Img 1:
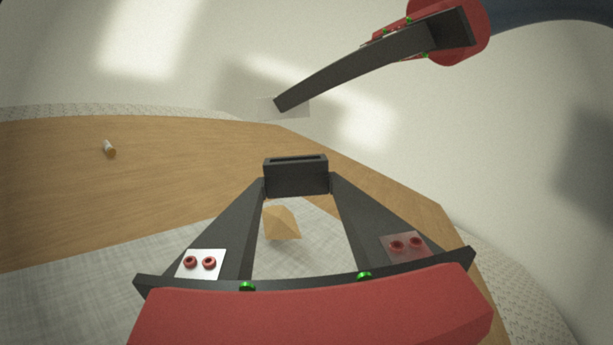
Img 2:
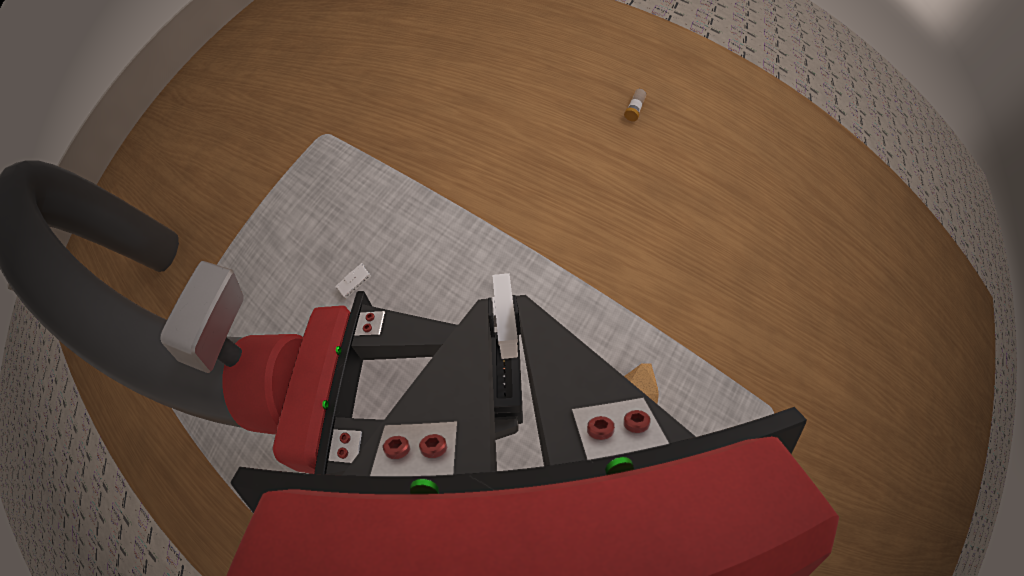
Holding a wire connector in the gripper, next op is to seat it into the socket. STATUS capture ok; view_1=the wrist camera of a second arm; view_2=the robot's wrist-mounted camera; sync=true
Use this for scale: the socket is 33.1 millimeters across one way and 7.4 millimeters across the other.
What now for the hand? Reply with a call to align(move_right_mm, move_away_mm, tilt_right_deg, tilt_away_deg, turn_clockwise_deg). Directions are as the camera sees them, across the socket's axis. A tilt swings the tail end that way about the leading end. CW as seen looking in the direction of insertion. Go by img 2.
align(-3.2, -5.0, 0, 0, 4)

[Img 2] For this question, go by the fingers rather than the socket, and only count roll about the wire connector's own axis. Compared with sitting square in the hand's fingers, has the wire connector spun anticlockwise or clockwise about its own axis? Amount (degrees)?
0 degrees
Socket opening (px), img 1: (295,158)
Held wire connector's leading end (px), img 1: (284,118)
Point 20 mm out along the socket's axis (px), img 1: (292,128)
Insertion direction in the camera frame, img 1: [0.05, 0.92, 0.38]
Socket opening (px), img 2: (503,366)
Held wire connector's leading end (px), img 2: (506,326)
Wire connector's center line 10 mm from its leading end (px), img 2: (504,311)
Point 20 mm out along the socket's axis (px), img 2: (501,344)
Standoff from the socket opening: 26.2 mm
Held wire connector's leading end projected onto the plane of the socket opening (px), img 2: (509,357)
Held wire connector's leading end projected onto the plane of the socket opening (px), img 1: (287,158)

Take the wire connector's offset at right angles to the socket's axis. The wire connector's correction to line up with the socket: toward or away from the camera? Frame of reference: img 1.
Toward

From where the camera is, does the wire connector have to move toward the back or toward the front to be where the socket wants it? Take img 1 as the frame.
front
